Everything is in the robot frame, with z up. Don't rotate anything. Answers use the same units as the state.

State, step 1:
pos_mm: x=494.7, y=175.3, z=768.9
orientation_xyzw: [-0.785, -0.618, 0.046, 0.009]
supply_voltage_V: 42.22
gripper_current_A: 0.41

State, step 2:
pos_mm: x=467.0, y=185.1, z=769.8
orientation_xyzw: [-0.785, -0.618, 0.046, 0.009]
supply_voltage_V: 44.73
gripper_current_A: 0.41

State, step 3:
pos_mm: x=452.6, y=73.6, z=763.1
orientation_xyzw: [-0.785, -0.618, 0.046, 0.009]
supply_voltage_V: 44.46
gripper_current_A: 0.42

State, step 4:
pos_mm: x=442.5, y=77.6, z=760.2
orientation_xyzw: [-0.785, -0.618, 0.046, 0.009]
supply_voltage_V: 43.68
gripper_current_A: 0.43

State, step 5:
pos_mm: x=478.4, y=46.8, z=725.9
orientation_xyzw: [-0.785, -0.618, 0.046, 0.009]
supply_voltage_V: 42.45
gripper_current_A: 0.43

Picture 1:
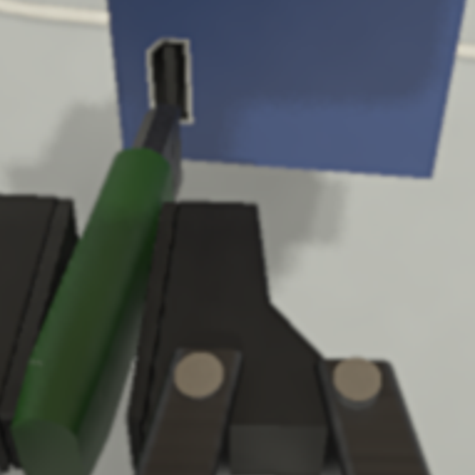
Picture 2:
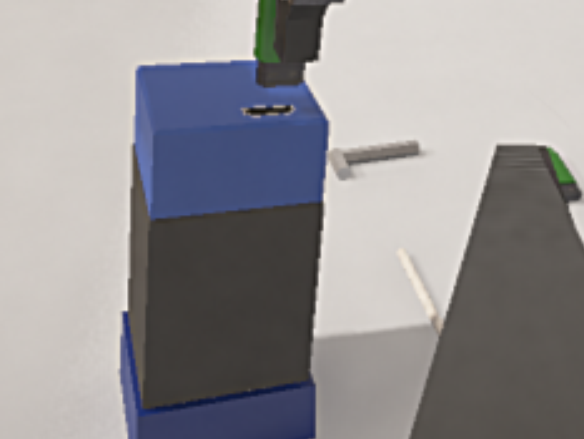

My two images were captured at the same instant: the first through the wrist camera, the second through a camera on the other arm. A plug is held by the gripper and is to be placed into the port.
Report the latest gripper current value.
0.43 A
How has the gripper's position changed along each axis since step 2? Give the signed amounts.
x=11.4, y=-138.3, z=-43.9
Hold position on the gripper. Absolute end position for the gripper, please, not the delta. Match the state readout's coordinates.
x=478.4, y=46.8, z=725.9
